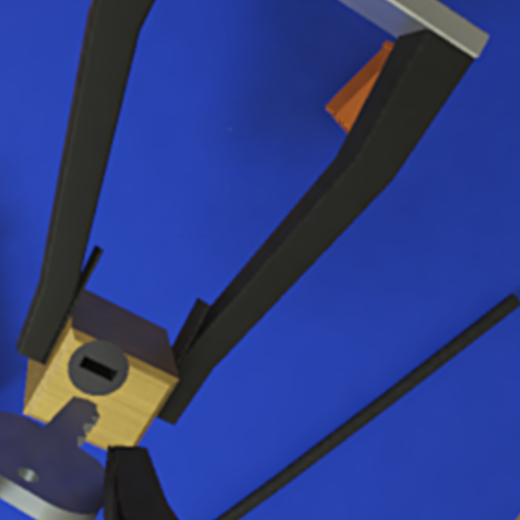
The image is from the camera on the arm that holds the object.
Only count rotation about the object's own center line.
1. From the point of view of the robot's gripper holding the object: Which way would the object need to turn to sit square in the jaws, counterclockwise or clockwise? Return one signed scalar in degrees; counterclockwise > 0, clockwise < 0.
23
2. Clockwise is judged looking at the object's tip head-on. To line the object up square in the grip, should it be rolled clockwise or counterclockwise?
clockwise
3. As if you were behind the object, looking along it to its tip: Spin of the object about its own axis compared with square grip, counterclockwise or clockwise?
clockwise
